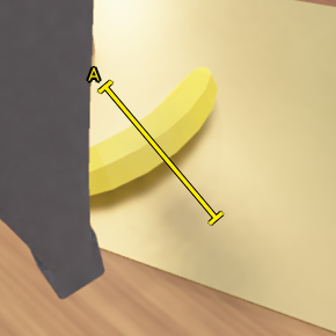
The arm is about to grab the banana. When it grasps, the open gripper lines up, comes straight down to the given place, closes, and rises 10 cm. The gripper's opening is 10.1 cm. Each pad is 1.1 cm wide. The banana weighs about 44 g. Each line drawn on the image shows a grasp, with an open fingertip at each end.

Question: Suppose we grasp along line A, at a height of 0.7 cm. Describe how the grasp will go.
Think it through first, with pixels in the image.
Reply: Open fingertips: [105, 86] and [215, 218]
Way in: clear.
The fingers overlap it by 1.6 cm from their tips.
Width at the pads: 2.8 cm
Once gripped, the pads press on it about 10° from head-on.
Weight: about 44 g
Center of mass: [150, 132], 0.5 cm horizontally from the middle of where it's gripped
The pads can hold that.
Answer: It's held firmly, and lifts cleanly.
